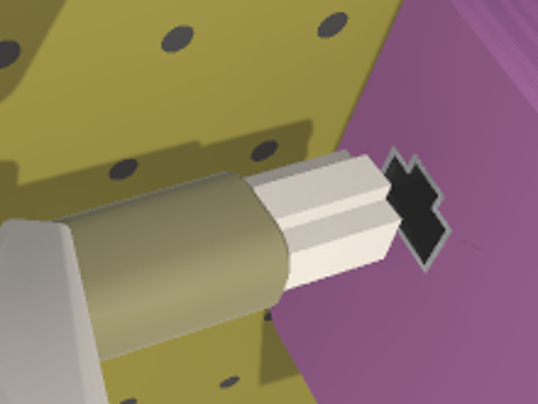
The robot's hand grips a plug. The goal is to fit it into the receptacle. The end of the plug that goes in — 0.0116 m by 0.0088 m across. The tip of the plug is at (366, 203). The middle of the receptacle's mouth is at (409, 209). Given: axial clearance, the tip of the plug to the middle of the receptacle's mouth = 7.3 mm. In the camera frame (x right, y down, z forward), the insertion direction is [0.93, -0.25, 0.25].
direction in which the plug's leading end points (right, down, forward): [0.92, -0.29, 0.27]
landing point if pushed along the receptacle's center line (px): (420, 189)
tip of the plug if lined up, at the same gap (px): (356, 223)
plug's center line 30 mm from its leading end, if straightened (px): (127, 265)
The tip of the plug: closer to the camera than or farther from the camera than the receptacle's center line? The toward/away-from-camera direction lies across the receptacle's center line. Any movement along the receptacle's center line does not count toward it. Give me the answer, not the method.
closer
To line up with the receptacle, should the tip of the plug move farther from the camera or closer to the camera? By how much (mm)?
farther, 3.1 mm
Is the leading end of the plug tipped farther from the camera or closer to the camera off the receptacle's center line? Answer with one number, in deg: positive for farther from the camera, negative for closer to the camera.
1
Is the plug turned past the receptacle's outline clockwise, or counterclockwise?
counterclockwise
